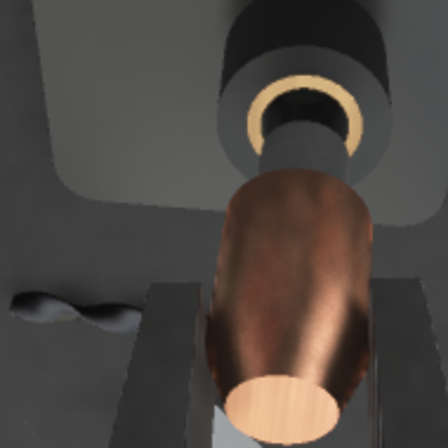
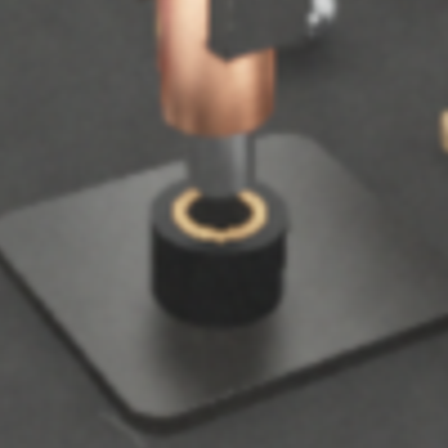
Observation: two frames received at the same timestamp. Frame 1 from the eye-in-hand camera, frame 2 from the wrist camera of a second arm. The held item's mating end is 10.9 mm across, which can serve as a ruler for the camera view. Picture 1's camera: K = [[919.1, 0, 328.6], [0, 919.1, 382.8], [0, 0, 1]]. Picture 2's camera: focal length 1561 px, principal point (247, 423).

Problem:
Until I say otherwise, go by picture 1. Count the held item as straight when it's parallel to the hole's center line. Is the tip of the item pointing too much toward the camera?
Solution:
Yes
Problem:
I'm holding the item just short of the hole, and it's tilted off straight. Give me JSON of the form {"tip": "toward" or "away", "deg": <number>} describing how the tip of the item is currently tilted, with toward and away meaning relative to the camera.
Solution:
{"tip": "toward", "deg": 2}
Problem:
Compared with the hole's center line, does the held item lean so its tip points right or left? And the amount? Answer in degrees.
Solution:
right, 3°
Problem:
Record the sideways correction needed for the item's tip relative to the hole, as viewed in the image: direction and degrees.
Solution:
Left, 3°
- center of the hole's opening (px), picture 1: (304, 127)
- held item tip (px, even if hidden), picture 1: (305, 150)
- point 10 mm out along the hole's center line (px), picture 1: (304, 176)
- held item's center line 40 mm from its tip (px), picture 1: (282, 410)
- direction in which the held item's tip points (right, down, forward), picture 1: [0.04, -0.78, 0.62]
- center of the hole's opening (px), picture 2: (219, 212)
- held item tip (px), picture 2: (220, 186)
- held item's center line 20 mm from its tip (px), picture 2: (216, 72)
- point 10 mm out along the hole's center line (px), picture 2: (221, 158)
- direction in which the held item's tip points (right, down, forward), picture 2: [0.02, 0.75, 0.66]
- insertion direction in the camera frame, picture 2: [-0.04, 0.74, 0.67]
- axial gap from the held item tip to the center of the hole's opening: 5 mm
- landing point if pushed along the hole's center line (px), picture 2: (219, 212)
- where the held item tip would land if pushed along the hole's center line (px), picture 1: (305, 127)
